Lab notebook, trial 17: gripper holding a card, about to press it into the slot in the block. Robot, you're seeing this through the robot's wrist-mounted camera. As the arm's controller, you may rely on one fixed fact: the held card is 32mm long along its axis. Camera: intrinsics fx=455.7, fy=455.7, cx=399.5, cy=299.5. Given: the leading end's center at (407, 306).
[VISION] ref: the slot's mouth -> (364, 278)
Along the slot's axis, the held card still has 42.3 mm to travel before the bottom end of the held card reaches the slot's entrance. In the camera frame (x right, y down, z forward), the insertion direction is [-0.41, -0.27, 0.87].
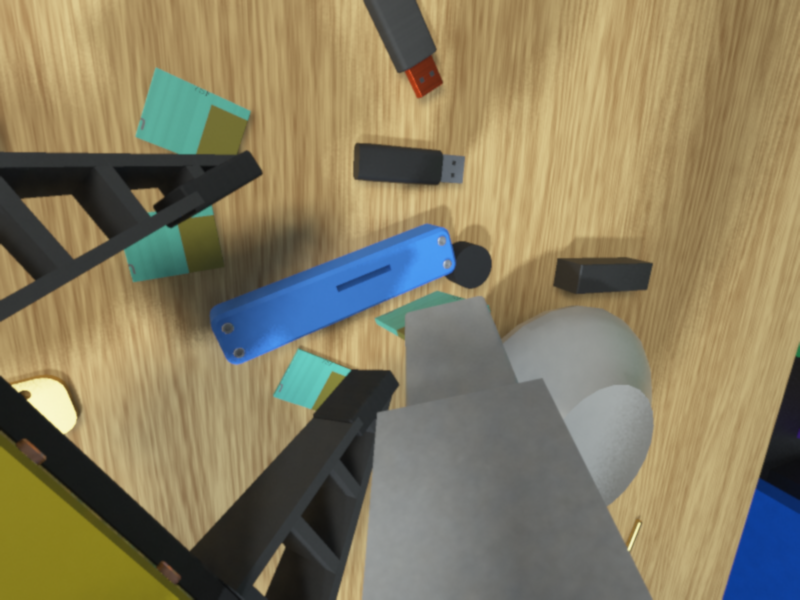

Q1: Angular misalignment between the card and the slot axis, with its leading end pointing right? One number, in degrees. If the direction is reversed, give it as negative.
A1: 1
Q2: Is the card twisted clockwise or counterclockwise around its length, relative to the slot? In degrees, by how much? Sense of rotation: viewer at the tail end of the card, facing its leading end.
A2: 0°
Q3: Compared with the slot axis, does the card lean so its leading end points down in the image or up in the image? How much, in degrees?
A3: Down, 7°
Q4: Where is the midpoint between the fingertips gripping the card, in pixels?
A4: (446, 318)
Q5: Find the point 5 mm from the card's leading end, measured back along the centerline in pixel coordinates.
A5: (413, 309)
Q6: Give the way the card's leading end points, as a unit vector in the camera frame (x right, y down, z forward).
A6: [-0.38, -0.15, 0.91]
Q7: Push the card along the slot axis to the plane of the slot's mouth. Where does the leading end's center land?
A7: (364, 278)
